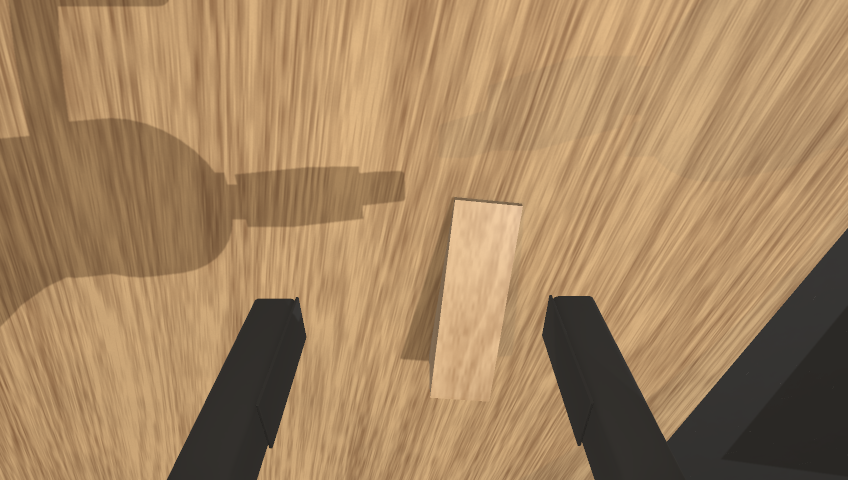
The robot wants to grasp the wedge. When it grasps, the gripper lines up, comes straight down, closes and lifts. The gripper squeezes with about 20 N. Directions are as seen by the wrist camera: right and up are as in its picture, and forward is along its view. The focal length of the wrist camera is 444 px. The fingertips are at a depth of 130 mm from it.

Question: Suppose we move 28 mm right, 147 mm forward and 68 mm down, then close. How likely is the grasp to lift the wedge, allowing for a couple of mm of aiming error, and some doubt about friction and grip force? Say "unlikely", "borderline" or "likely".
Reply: unlikely
